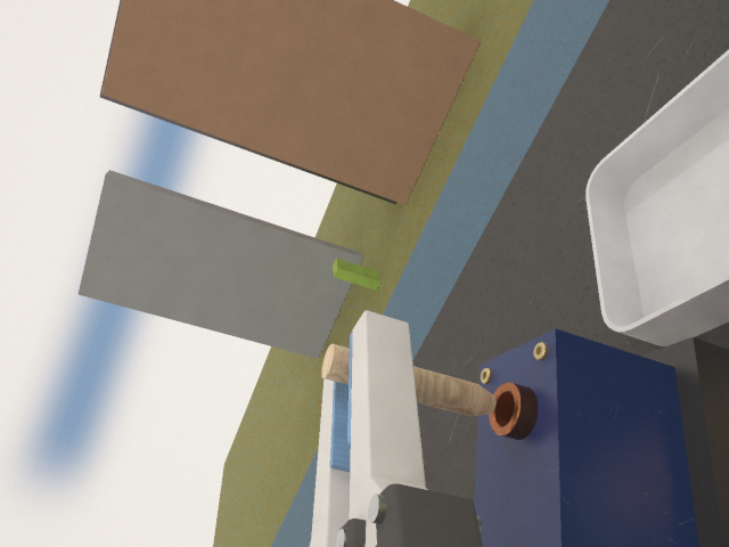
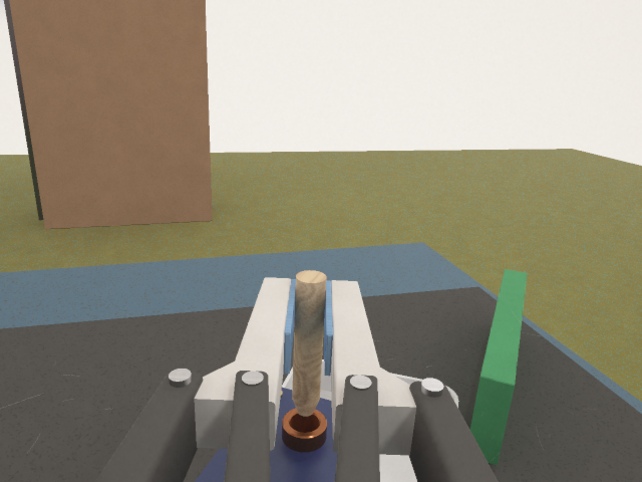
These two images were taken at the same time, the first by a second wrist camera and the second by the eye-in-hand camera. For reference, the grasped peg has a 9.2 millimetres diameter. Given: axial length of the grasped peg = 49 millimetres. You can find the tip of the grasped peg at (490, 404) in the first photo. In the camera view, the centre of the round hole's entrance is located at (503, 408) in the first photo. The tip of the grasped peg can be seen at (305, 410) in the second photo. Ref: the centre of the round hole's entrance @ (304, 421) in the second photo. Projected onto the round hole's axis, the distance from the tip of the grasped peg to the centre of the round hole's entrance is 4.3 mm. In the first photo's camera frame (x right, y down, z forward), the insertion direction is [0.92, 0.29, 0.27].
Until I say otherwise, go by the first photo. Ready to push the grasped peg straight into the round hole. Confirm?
Yes. It's lined up and straight, so push it straight in.
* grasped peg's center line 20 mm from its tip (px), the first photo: (428, 387)
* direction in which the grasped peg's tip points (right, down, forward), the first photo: [0.92, 0.29, 0.27]
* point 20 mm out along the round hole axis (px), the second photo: (306, 371)
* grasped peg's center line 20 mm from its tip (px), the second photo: (307, 359)
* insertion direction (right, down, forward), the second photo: [-0.05, 0.94, 0.35]
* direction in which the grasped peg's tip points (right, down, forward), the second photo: [-0.05, 0.94, 0.35]
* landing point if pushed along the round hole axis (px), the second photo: (305, 421)
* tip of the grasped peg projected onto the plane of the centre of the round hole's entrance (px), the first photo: (503, 408)
